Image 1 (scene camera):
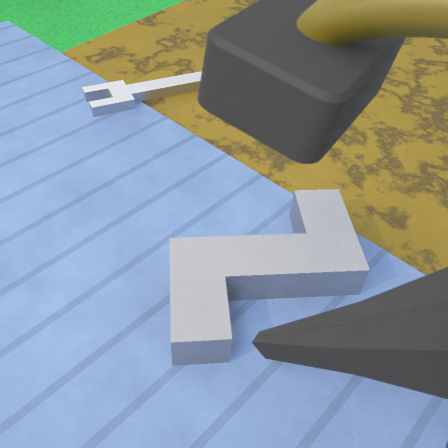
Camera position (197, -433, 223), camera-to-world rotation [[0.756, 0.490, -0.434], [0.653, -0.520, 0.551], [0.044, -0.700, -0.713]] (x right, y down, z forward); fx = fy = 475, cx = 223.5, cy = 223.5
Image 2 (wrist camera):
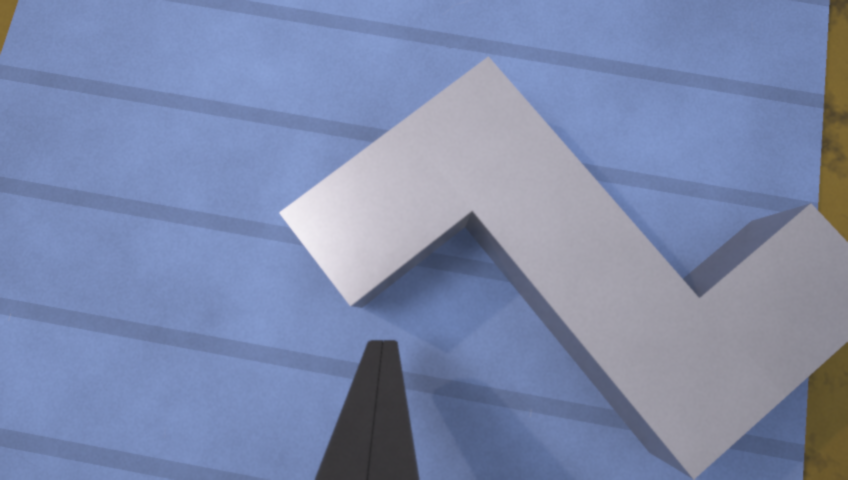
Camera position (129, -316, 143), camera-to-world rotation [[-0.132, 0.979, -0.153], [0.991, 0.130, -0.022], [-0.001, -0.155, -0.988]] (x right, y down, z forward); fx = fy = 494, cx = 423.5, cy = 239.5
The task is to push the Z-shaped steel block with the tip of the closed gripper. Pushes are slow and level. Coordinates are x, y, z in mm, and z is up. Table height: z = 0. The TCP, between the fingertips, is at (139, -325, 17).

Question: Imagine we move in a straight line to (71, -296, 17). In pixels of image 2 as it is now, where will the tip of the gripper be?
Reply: (527, 110)

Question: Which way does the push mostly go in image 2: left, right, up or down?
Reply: up

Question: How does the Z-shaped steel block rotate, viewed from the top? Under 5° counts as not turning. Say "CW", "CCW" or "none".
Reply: CW

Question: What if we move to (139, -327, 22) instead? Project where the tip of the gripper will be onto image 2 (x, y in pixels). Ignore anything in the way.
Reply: (374, 353)

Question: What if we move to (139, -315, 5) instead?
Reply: (423, 354)

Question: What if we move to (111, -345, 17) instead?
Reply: (322, 235)

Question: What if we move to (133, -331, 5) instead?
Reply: (370, 324)

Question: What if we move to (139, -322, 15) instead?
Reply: (397, 354)

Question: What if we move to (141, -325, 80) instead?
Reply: (340, 406)
